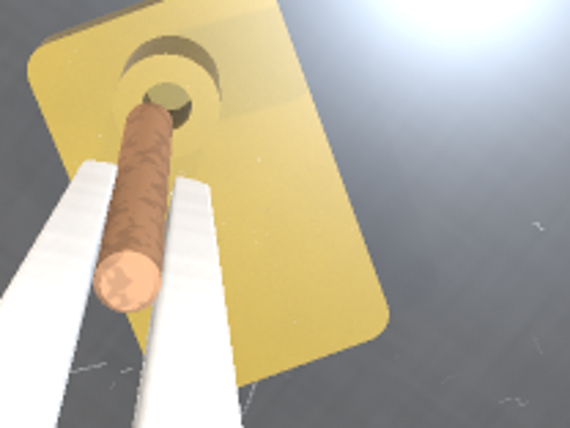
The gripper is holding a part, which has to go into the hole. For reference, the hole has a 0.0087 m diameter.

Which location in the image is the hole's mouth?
x=166, y=106
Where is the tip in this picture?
x=149, y=123
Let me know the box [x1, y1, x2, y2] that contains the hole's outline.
[141, 82, 191, 130]
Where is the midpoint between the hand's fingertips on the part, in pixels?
x=142, y=191
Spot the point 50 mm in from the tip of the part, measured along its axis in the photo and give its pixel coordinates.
x=130, y=259
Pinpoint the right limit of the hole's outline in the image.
x=191, y=106
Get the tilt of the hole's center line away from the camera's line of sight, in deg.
14°
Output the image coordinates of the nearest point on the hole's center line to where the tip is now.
x=162, y=129
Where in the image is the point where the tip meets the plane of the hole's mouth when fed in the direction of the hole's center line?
x=154, y=100
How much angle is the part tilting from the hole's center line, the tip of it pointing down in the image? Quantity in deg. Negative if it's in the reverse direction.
-4
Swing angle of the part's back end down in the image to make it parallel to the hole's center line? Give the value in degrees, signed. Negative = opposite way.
-4
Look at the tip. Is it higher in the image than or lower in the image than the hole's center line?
Higher
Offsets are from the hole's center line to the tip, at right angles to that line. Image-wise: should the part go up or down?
Down
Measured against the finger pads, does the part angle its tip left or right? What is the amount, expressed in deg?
Left, 1°
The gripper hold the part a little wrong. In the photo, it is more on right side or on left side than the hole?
Left side
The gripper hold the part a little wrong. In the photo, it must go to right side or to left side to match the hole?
Right side
